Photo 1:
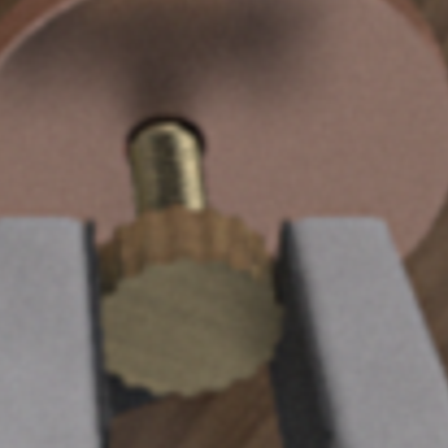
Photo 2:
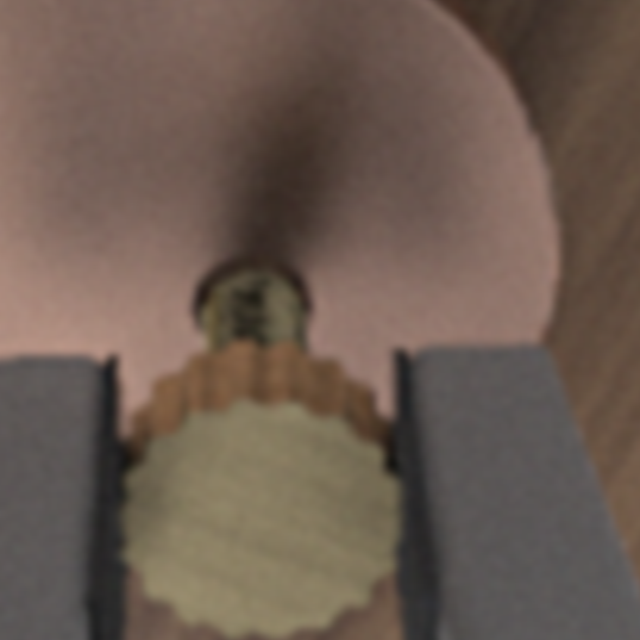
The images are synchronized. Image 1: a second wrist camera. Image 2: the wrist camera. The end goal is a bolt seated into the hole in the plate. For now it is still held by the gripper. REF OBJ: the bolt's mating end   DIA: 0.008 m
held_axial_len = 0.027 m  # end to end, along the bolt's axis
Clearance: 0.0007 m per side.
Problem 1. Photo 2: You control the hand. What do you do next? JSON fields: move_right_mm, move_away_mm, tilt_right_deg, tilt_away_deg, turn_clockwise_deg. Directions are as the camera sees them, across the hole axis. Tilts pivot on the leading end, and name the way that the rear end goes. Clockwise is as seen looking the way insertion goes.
{"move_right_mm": -0.2, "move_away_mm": -0.2, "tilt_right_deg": 0, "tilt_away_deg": 0, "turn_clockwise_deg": 0}
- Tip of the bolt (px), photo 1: (163, 152)
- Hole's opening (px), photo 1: (164, 147)
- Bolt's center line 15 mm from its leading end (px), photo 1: (176, 243)
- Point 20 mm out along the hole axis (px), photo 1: (181, 270)
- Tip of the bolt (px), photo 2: (255, 316)
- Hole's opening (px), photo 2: (252, 306)
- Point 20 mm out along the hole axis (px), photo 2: (256, 449)
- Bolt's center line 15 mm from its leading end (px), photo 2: (258, 421)
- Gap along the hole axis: 1 mm
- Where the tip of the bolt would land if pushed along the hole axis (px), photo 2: (255, 308)
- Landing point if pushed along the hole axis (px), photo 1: (162, 145)
